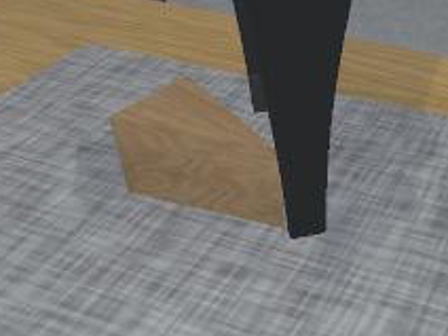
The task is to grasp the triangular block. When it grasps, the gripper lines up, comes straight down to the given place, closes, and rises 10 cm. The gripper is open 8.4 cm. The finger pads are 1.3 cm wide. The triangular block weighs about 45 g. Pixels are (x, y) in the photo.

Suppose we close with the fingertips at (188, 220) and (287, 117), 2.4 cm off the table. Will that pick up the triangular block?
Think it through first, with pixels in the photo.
Way in: clear.
The fingers overlap it by 1.8 cm from their tips.
Width at the pads: 1.7 cm
Once gripped, the pads press on it about 15° from head-on.
Weight: about 45 g
Center of mass: (196, 151), 2.8 cm horizontally from the middle of where it's gripped
The pads can hold that.
Answer: Yes.
